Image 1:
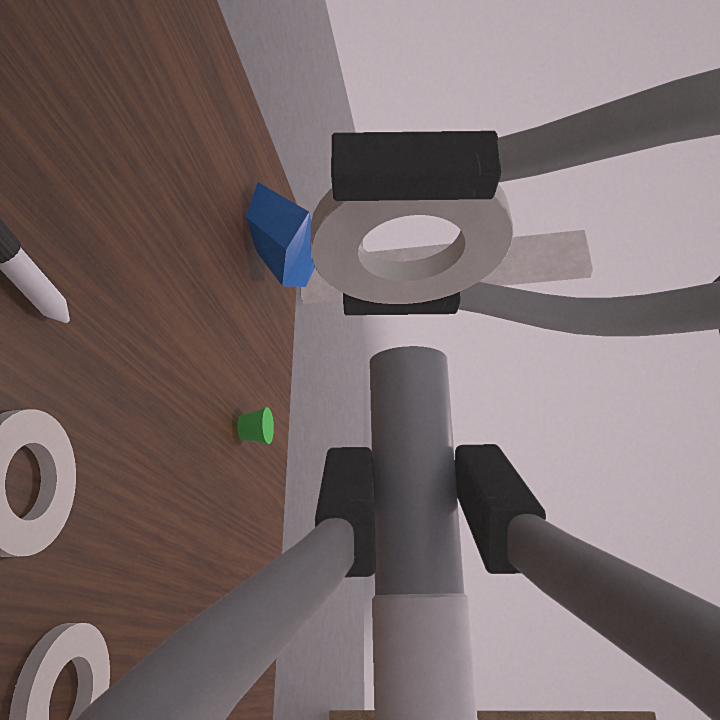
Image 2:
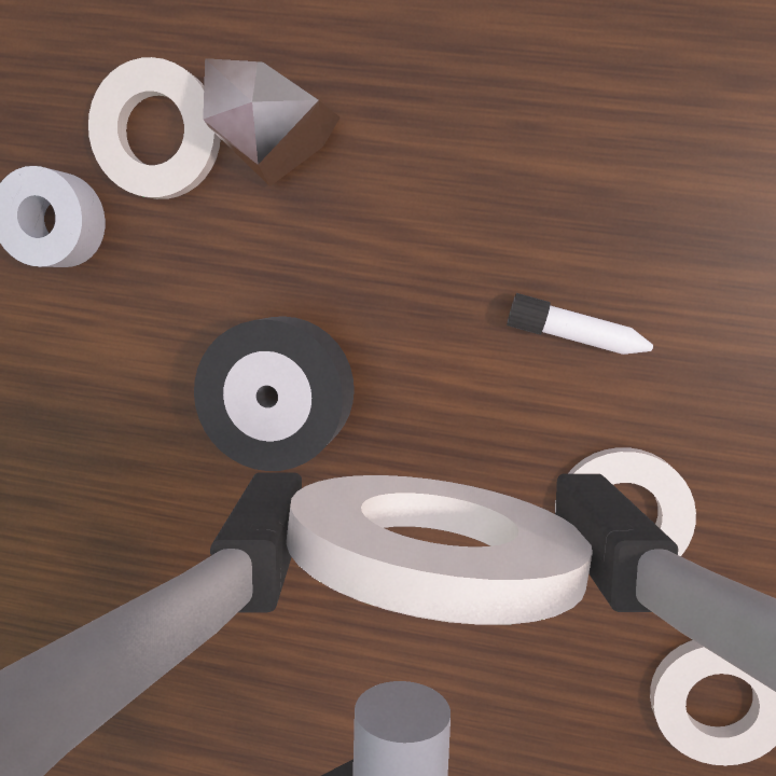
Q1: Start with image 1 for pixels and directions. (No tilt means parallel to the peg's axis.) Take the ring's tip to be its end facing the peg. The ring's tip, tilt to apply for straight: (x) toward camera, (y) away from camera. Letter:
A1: y

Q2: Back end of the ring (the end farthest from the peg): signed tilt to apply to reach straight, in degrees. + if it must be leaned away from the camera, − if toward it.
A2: -6°

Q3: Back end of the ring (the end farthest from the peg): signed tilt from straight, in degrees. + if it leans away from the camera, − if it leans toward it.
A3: 6°

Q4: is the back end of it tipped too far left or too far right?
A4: left

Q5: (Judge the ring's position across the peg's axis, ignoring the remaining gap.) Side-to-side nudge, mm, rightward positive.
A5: -2 mm

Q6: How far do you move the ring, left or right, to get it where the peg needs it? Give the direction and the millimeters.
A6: 2 mm left

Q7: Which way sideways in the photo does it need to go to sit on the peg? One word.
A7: left

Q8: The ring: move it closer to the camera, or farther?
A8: Closer
